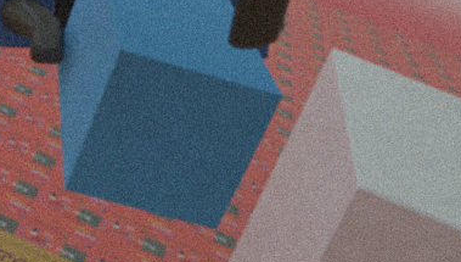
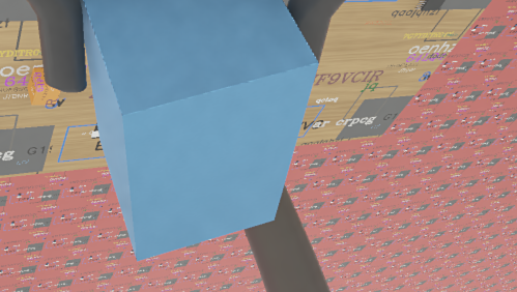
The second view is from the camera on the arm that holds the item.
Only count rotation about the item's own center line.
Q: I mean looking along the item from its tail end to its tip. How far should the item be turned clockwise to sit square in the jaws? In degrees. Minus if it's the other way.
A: 16
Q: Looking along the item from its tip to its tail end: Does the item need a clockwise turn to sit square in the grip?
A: no
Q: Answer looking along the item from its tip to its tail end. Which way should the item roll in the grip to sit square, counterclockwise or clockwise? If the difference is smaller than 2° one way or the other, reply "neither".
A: counterclockwise
